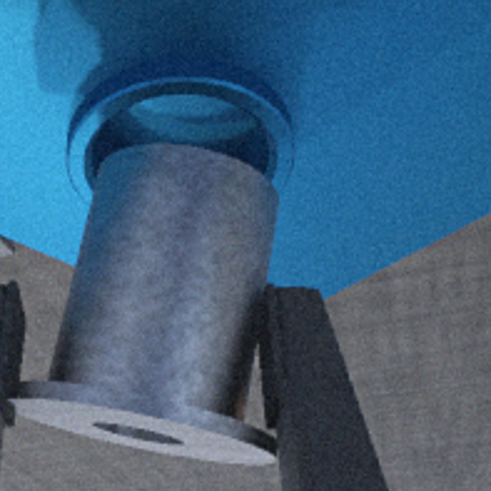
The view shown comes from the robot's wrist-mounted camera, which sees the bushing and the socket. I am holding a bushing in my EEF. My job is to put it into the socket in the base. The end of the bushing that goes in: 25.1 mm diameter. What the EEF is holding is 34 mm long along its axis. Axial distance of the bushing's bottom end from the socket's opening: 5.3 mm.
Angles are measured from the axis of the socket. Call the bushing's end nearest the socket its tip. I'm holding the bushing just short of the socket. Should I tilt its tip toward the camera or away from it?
Away from the camera.
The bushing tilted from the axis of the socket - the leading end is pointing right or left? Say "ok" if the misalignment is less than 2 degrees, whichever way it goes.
Right
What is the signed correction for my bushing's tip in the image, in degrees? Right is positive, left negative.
-12.5°
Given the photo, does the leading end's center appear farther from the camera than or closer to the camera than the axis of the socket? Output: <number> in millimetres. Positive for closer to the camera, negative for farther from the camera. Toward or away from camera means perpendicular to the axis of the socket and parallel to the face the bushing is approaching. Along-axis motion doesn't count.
+1
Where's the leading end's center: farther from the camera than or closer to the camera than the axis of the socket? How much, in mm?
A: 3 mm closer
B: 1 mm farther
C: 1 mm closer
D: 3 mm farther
C
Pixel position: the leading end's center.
(187, 192)
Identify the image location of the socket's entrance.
(179, 168)
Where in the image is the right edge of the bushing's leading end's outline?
(278, 206)
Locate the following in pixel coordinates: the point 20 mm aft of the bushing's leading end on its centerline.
(159, 330)
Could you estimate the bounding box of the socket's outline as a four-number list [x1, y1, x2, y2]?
[90, 100, 269, 223]
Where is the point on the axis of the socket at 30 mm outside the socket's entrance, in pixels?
(186, 355)
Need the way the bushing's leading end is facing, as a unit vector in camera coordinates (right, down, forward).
[0.20, -0.93, 0.29]
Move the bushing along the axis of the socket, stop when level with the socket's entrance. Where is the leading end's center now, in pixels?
(186, 163)
